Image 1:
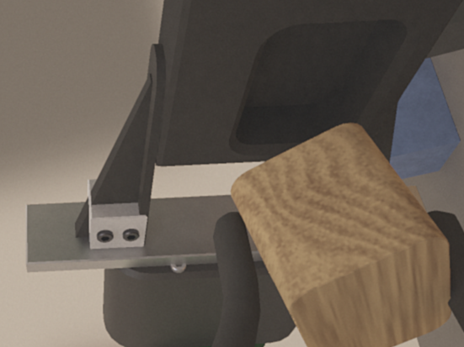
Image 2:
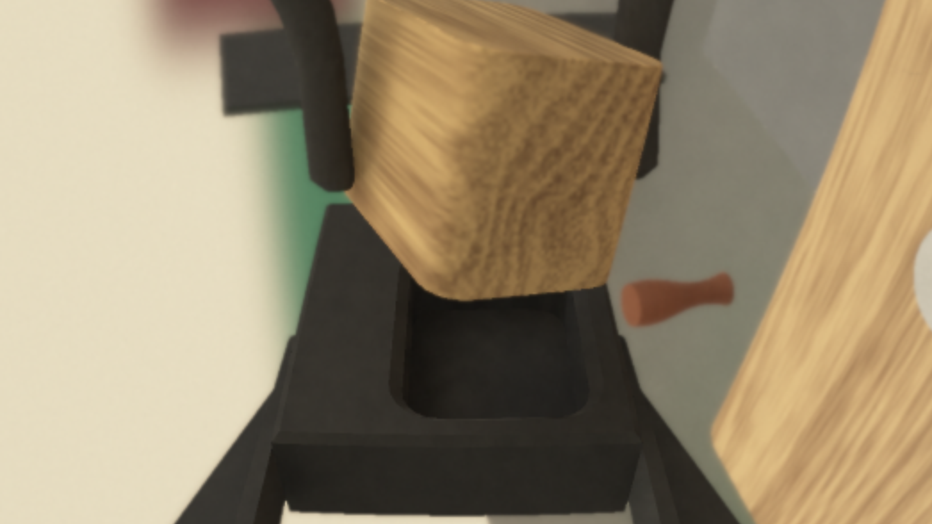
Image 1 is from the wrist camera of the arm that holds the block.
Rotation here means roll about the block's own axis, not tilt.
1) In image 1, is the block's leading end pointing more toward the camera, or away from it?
away

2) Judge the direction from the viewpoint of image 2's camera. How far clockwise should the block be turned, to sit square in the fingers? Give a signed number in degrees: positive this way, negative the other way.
26.7

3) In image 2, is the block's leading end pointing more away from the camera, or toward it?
away
